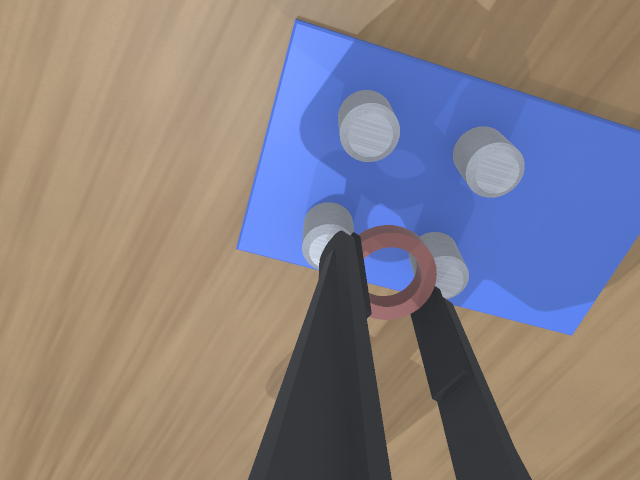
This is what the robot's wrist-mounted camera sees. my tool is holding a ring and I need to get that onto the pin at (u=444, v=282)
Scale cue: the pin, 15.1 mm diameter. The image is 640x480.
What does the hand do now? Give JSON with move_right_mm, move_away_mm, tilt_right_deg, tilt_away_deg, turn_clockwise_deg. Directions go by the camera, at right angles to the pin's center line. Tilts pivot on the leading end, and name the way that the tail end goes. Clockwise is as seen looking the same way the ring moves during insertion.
{"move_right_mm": 14.4, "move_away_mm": 11.4, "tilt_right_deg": -4, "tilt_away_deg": 6, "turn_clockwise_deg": 0}
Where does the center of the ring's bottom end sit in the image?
[385, 267]
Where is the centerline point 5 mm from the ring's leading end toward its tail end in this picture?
[388, 275]
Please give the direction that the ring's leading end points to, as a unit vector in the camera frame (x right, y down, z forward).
[-0.03, -0.36, 0.93]
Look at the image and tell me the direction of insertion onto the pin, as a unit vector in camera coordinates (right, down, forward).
[0.00, -0.47, 0.88]
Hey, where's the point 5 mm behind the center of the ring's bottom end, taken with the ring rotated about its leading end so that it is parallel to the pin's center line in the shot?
[387, 277]
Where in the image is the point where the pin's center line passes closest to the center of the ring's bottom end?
[445, 286]
